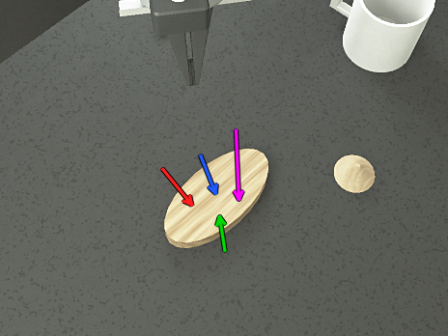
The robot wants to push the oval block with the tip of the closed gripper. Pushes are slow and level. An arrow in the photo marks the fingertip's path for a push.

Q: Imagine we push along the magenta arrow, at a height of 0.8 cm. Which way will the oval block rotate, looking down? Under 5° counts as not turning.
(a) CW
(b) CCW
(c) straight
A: a
